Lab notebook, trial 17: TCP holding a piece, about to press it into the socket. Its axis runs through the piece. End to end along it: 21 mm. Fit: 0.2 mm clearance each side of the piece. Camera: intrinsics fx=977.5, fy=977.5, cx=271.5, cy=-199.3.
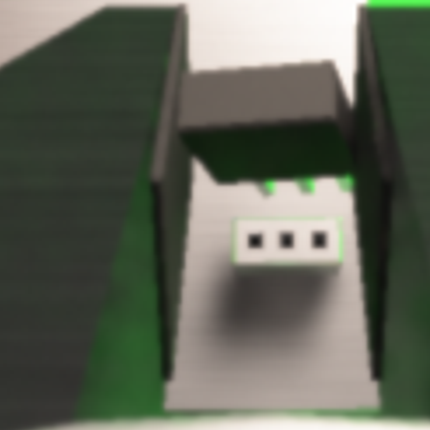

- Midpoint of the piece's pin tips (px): [307, 188]
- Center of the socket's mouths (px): [287, 240]
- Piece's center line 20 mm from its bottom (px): [258, 101]
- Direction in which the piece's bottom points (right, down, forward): [0.21, 0.61, 0.76]
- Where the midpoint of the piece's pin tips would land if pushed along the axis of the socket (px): [306, 229]

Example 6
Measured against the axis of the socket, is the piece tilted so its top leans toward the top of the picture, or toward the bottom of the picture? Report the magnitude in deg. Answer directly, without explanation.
Up, 7.5°

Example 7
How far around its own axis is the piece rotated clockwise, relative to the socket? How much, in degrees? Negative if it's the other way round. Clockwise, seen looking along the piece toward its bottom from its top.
-0.4

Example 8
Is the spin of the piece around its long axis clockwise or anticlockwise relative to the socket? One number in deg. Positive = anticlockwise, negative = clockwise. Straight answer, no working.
0.4

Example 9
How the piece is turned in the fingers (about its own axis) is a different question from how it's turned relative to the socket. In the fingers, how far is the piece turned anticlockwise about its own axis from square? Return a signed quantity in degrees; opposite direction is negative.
-0.3

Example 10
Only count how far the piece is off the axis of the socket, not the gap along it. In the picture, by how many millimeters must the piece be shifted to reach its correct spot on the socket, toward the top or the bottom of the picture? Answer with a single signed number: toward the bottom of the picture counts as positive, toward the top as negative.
+1.1 mm
